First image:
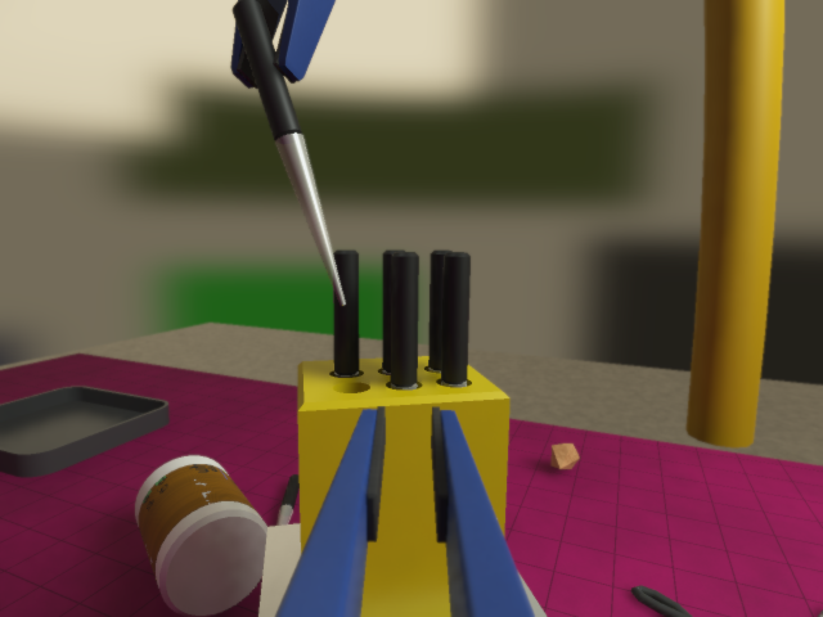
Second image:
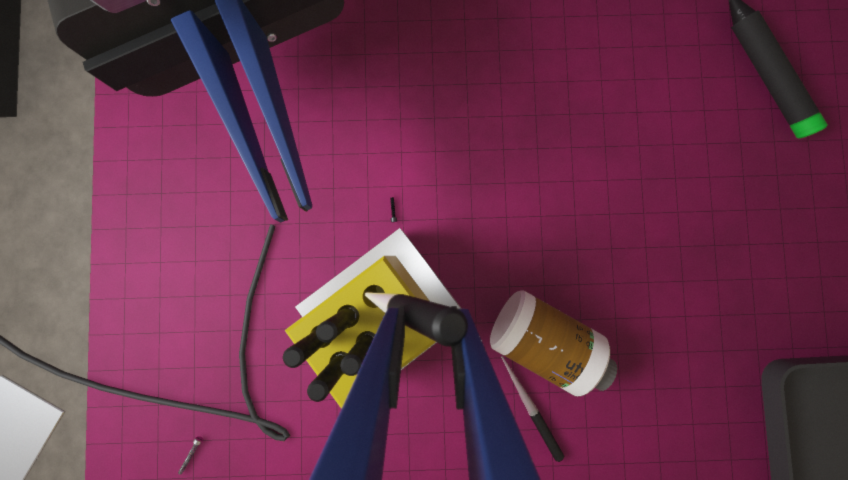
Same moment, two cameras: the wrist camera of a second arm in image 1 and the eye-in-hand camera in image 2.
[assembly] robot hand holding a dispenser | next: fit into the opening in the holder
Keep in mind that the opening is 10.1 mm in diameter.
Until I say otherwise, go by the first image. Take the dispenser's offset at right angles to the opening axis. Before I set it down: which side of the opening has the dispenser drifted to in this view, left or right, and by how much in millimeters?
Left, 2.0 millimeters

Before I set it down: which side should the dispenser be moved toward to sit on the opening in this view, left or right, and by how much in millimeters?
Right, 2.0 millimeters

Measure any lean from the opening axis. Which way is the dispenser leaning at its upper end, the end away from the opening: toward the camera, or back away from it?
Back away from it

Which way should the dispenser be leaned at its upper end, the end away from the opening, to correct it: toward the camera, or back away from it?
Toward the camera

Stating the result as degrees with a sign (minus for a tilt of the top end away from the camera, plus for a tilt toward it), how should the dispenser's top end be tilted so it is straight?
+10°

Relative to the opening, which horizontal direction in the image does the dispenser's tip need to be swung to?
Left

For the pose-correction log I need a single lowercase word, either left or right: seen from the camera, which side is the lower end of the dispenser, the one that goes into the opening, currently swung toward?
right

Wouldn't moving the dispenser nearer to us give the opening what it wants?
No

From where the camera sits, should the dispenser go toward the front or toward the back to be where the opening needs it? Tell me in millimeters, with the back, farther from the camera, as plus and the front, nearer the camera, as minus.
+2.3 mm

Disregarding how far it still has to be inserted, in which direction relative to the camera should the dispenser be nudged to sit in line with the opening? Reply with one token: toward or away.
away
